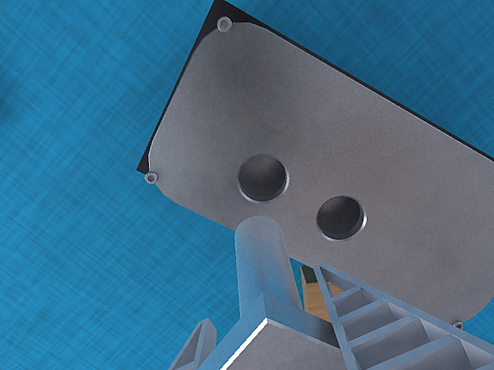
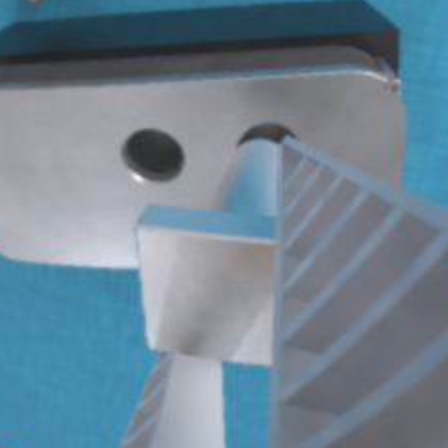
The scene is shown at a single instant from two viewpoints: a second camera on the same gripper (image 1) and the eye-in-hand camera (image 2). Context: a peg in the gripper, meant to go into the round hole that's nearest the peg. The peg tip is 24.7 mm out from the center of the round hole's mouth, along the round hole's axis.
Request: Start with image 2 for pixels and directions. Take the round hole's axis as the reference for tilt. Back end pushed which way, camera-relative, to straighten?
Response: Away from the camera.
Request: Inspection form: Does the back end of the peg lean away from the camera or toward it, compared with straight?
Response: The back end leans 7° toward the camera.
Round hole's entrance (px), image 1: (262, 179)
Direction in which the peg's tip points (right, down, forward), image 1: [-0.07, -0.45, 0.89]
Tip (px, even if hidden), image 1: (257, 232)
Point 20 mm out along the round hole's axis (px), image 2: (271, 189)
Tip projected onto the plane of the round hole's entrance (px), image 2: (259, 121)
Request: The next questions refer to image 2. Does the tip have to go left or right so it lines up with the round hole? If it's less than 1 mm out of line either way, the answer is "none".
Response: Right
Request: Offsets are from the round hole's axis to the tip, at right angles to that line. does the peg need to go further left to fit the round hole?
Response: no
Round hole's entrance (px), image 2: (268, 152)
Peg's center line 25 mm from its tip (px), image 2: (247, 216)
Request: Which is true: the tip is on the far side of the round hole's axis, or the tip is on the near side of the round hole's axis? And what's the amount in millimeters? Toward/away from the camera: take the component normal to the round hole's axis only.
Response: 10.6 mm to the near side
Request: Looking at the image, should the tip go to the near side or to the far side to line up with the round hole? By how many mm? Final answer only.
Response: 10.6 mm to the far side
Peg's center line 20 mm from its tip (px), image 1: (264, 274)
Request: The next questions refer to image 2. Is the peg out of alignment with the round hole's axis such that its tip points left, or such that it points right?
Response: Right
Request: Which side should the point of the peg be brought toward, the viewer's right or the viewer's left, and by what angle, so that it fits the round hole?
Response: The viewer's left, 7°
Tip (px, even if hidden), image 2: (261, 165)
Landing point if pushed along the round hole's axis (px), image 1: (254, 205)
